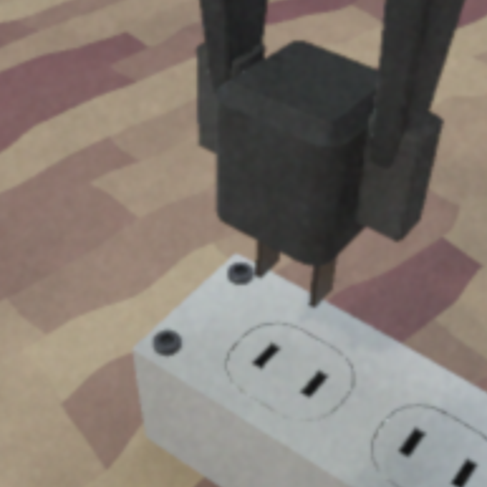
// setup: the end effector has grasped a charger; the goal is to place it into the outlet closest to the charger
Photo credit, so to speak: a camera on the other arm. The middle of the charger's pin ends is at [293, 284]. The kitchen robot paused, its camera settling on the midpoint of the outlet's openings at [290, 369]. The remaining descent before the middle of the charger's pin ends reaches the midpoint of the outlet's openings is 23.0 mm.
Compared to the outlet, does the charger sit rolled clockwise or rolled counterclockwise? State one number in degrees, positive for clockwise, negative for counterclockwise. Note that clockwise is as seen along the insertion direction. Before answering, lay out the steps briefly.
Across its tip, its midline runs from [264, 268] to [323, 300]
Matched to the outlet, that would run from [264, 268] to [323, 300]
So it's rolled about 0°
=> 0
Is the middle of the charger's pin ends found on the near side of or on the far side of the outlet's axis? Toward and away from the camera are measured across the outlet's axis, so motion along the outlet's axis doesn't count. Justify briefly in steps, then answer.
Tip at [293, 284], outlet at [290, 369]
Gap along the axis ≈ 23.0 mm
Pushed straight in, it lands at [286, 356]
Its miss has a component of 12.3 px to the far side
Scale that way ≈ 3.61 px/mm
Offset = 12.3 / 3.61 = 3.4 mm
=> far side
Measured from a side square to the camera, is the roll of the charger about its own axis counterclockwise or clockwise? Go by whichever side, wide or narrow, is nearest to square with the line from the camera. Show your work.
Across its tip, its midline runs from [264, 268] to [323, 300]
Square to the camera, that would run from [257, 280] to [329, 287]
So it's rolled about 31° clockwise
=> clockwise
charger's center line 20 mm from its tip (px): [300, 207]
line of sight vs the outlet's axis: 38°
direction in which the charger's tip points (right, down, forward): [-0.05, 0.56, 0.83]
